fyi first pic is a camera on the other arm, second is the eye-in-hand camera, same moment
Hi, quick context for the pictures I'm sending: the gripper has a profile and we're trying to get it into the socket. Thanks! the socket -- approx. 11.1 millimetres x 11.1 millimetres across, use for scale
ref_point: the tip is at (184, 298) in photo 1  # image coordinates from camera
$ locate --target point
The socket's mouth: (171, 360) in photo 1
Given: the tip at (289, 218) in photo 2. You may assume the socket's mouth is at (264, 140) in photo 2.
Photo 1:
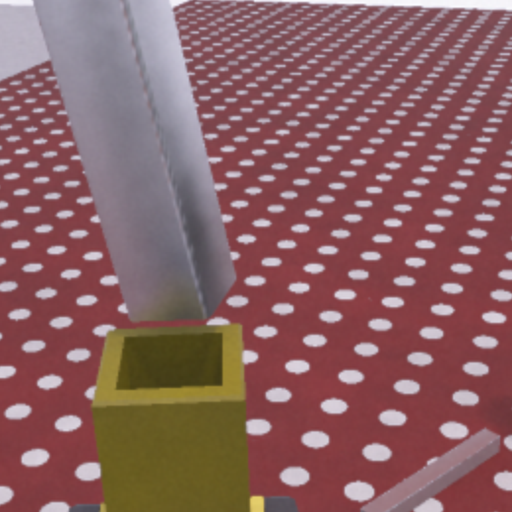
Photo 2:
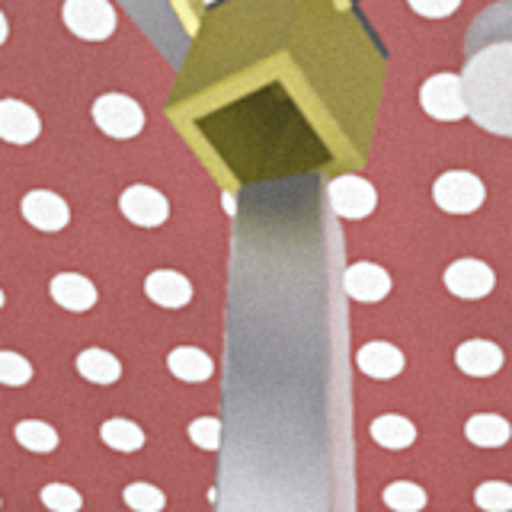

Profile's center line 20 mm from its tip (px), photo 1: (138, 131)
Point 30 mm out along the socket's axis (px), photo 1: (147, 84)
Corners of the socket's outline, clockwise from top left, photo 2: (191, 120), (278, 77), (336, 159), (250, 198)
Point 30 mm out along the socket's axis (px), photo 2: (207, 321)
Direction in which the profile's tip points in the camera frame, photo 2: [-0.03, -0.61, 0.79]
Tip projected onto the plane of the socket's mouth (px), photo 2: (294, 200)
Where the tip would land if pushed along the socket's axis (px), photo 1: (185, 323)
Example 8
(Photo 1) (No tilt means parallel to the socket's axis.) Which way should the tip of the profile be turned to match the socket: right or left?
Left
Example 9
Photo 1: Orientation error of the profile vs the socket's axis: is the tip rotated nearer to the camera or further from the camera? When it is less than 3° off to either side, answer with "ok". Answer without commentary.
ok
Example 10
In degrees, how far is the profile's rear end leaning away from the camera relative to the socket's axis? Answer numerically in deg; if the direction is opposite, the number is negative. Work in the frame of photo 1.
+2
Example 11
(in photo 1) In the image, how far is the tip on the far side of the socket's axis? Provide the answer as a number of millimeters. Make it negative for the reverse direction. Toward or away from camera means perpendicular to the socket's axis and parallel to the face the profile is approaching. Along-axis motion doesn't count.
+7.8
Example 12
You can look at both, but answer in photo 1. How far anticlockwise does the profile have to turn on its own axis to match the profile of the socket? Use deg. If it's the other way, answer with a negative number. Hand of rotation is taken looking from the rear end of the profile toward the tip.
+20
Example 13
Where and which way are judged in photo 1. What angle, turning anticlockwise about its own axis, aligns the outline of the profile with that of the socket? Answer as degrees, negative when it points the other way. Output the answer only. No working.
+20
